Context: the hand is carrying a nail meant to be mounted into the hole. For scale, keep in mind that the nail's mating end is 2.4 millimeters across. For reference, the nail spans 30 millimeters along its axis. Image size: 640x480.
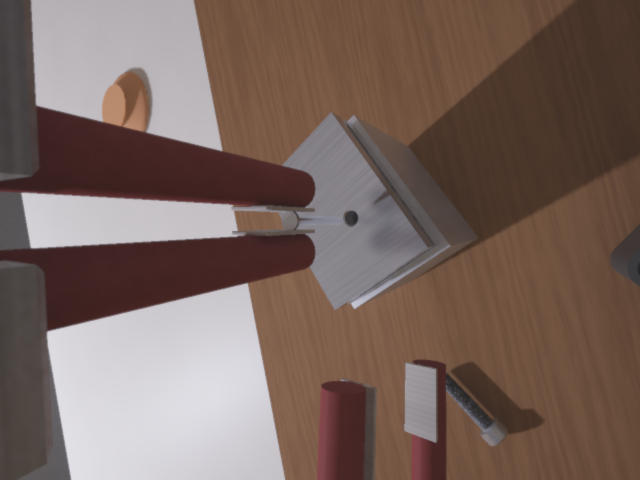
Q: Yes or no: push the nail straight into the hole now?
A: Yes. It's lined up and straight, so slide it straight in.
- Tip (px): (344, 220)
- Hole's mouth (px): (350, 218)
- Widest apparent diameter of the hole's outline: 15 px
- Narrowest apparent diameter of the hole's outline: 13 px
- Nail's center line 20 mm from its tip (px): (311, 220)
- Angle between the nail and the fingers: 4°
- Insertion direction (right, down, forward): [0.55, -0.05, 0.84]
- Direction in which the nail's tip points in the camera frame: [0.54, -0.05, 0.84]
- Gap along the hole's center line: 0.0054 m
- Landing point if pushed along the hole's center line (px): (351, 220)
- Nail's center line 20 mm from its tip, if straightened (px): (311, 220)
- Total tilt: 0°
